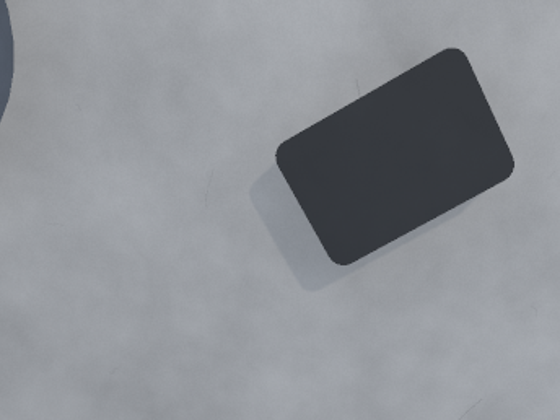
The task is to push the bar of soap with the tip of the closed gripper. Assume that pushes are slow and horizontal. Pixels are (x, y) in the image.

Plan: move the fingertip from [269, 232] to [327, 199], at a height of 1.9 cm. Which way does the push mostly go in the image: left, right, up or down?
right

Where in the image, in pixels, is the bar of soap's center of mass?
[394, 162]

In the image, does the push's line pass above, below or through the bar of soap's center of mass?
Through it

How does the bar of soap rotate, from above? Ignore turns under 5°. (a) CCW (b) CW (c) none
c
